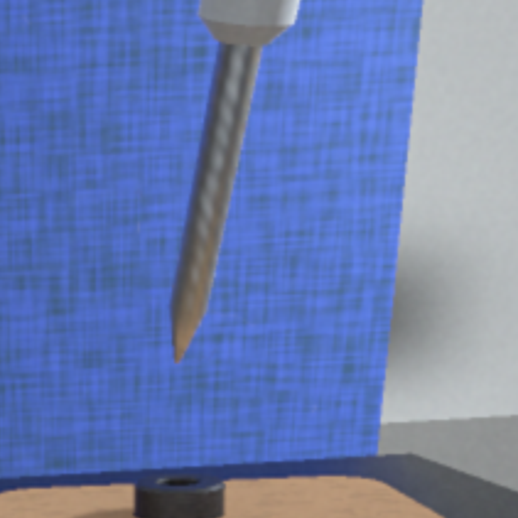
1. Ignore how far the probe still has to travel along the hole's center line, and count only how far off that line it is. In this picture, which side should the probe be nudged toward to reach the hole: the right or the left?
It should be nudged toward the right.

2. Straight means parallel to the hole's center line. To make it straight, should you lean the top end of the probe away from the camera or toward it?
away

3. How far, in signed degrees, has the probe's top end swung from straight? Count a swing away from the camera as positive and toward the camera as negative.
-17°

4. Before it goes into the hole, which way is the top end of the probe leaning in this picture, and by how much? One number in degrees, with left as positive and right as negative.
-9°

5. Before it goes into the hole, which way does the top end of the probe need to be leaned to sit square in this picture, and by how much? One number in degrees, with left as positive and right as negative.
9°

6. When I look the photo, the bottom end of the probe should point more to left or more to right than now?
right
